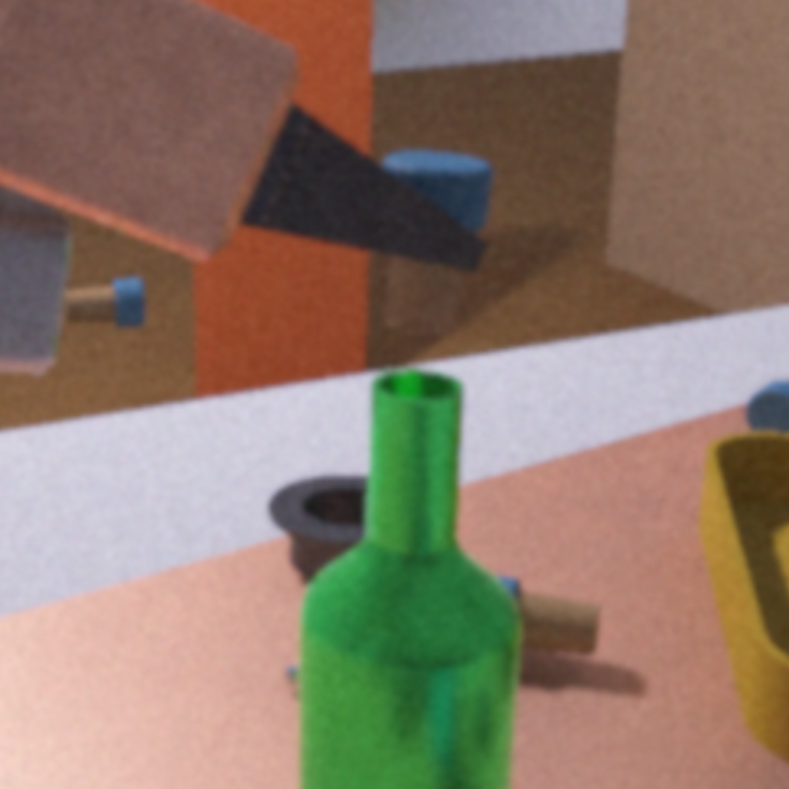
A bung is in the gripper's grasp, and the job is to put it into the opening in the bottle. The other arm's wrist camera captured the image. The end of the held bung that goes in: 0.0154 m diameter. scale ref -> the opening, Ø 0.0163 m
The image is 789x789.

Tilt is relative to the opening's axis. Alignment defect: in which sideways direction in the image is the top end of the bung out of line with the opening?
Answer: Right

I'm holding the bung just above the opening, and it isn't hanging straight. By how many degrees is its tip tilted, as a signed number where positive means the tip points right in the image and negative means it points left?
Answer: -5°

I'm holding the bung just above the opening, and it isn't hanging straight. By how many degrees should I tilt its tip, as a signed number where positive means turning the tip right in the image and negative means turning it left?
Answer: 5°
